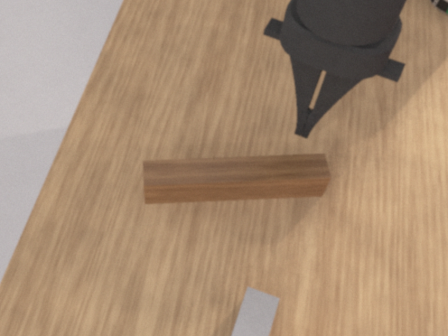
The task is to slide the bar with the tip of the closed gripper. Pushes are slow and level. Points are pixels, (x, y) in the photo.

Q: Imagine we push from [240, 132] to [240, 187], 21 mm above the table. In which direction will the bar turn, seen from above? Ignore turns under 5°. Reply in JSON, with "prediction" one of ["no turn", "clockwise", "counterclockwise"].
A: {"prediction": "clockwise"}
